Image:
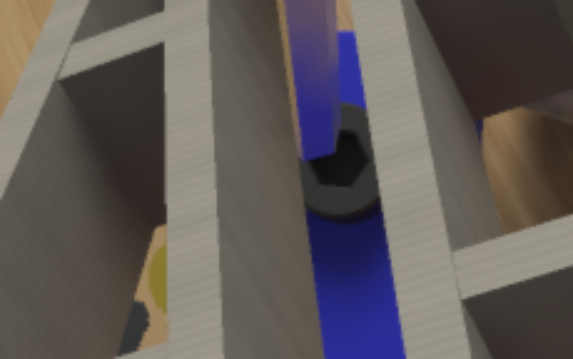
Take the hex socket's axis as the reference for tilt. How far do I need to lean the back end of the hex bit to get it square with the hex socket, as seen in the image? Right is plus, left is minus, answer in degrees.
-7°
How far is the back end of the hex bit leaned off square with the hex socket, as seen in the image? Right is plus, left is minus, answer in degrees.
7°
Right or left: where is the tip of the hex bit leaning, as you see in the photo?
left
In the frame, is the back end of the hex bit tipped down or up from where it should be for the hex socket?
up
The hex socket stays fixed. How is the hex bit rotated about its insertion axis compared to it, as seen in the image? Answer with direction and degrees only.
counterclockwise 23 degrees
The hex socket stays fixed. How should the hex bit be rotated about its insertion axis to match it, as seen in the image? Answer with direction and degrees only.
clockwise 23 degrees
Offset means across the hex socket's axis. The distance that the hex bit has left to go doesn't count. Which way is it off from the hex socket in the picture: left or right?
Right
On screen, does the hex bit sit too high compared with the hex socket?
No
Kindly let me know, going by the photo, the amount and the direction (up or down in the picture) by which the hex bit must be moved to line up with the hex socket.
Up, 1 mm
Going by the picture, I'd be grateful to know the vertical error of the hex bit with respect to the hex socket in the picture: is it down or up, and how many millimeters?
Down, 1 mm
